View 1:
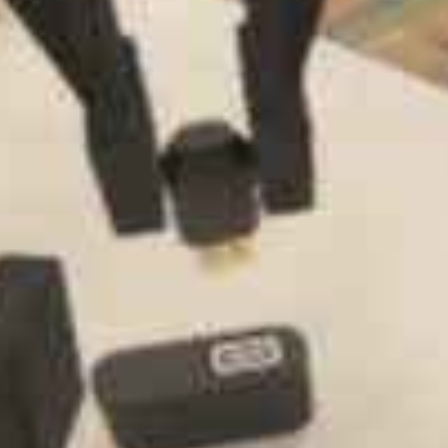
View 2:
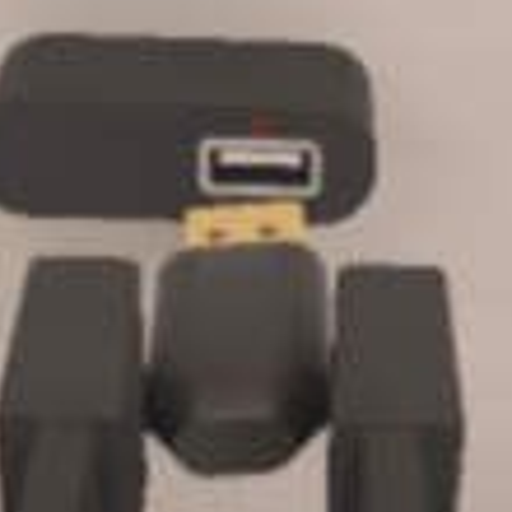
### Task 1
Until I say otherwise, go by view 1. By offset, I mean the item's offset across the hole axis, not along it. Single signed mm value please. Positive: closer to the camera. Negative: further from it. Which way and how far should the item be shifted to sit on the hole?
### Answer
4.9
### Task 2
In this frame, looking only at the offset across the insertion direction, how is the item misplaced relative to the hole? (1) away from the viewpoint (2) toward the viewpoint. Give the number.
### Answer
1
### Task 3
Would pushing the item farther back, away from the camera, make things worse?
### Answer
Yes
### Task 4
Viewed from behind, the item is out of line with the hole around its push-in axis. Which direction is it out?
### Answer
Counterclockwise
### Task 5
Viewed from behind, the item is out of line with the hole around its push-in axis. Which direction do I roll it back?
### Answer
Clockwise
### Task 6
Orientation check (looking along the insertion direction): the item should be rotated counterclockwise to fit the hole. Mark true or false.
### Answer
False
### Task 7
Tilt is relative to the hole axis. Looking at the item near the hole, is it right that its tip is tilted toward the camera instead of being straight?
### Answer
No
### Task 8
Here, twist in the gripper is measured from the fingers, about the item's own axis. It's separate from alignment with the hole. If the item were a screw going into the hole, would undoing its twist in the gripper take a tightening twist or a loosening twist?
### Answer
It would take a tightening twist of 7 degrees.
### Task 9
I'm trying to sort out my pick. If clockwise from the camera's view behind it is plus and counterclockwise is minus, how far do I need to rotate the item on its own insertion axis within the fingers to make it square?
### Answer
7°
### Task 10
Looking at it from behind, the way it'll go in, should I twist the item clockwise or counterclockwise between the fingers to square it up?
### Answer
clockwise
